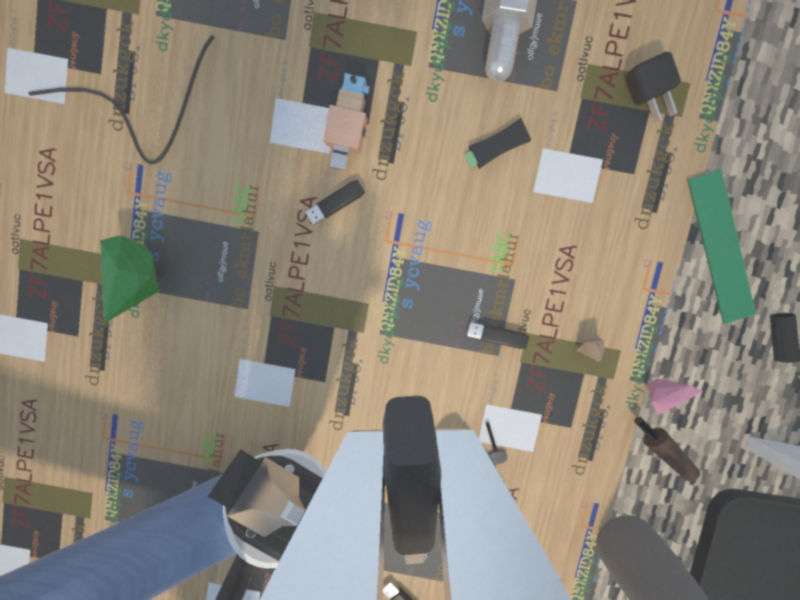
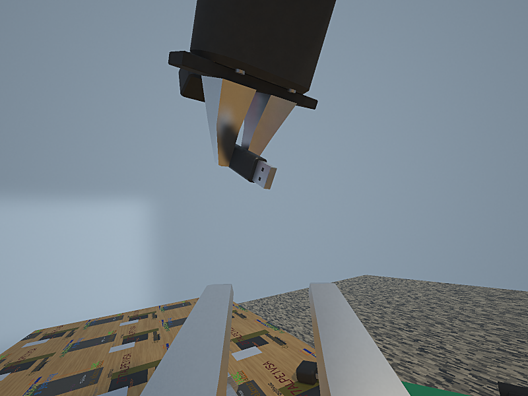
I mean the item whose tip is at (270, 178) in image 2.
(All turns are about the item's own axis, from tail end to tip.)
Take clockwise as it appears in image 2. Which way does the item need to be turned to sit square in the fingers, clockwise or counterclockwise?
Counterclockwise
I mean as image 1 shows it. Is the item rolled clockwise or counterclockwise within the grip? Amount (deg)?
4 degrees counterclockwise
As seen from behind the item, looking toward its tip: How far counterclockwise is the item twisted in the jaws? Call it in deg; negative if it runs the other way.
4
